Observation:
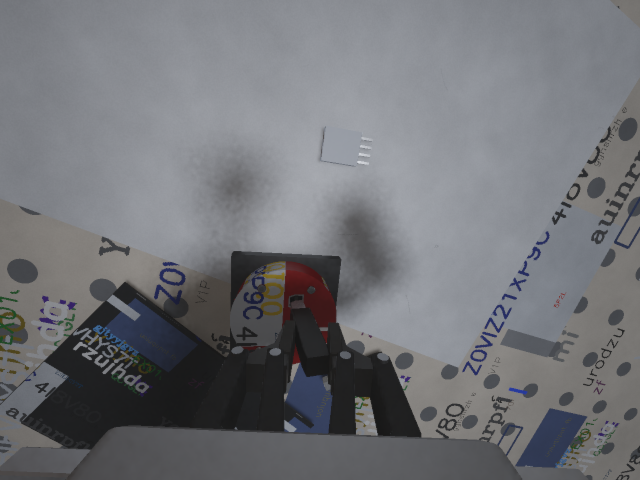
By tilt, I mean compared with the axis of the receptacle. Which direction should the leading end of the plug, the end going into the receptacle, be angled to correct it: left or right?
right

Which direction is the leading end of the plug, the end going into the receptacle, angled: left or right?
left

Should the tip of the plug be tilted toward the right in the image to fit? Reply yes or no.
yes
